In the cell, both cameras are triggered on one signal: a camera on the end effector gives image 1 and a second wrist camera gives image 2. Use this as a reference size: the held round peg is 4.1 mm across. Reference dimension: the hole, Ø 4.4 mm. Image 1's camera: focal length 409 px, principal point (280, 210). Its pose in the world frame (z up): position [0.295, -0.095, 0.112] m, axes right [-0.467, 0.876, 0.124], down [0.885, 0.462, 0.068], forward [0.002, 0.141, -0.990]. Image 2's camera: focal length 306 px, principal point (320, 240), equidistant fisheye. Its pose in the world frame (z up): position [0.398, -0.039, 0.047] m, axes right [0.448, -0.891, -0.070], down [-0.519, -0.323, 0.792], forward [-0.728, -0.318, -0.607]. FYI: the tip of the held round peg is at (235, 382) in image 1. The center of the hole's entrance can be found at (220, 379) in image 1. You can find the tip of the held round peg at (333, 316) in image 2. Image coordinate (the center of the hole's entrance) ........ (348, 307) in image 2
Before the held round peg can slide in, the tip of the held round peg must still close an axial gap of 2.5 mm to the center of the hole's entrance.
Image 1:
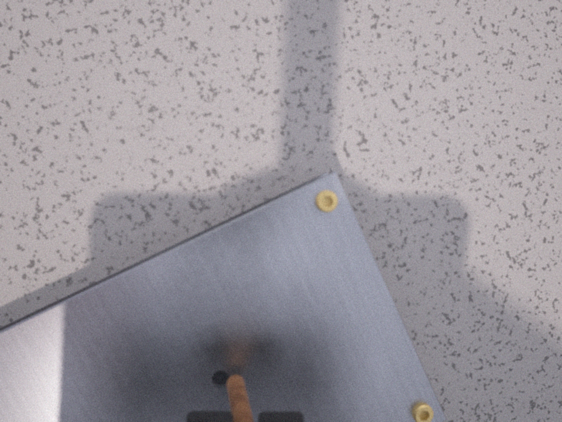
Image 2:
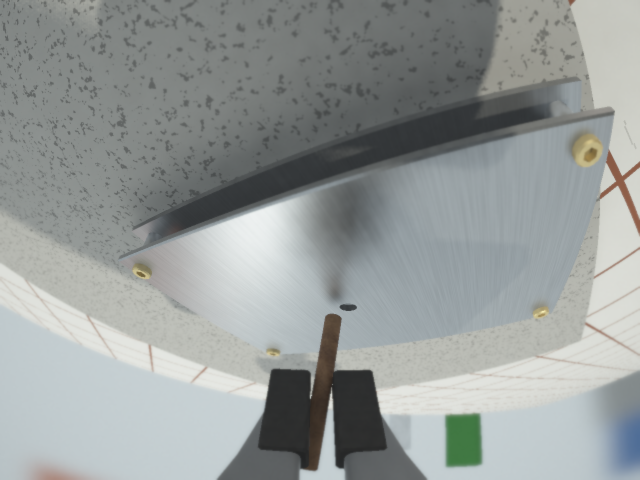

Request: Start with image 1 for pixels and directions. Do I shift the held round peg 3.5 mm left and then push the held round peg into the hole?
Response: Not yet. Tilt the held round peg's rear end 5° left, pivoting on its tip. Then make that move, and slide it straight in.
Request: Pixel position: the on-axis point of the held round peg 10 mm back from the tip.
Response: (239, 406)
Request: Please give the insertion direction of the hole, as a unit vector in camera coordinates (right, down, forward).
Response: [-0.12, -0.07, 0.99]
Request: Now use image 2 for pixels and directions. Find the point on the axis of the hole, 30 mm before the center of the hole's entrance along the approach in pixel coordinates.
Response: (343, 430)
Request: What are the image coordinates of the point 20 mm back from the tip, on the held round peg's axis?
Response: (320, 395)
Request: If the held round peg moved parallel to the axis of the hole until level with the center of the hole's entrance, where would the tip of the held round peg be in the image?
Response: (334, 307)
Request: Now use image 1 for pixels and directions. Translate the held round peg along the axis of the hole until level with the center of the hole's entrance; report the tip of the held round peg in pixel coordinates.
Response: (235, 377)
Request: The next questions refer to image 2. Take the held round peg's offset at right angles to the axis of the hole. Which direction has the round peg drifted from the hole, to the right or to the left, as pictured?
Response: It has drifted to the left.
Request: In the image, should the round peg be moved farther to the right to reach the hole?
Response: Yes
